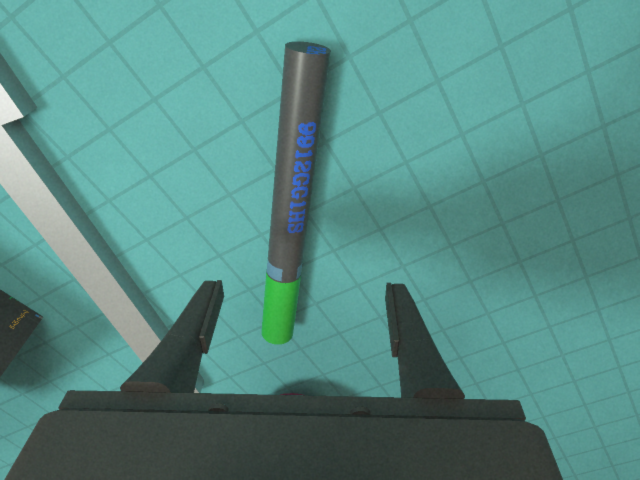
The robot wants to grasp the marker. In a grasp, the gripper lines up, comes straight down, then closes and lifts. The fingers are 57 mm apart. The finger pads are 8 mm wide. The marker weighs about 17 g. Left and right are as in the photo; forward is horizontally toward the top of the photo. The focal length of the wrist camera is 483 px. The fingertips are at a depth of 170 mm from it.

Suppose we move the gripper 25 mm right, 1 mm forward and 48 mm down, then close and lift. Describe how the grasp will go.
A finger hits the marker on the way in.

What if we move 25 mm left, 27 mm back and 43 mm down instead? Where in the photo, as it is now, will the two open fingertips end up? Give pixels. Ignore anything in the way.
(193, 269) and (317, 271)

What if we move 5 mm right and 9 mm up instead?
(231, 304) and (401, 307)

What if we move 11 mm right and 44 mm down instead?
(269, 221) and (403, 222)

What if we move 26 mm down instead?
(236, 244) and (380, 246)

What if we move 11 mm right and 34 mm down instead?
(265, 234) and (404, 236)

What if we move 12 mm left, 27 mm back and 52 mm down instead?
(225, 261) and (346, 262)

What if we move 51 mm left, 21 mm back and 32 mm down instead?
(127, 274) and (257, 276)
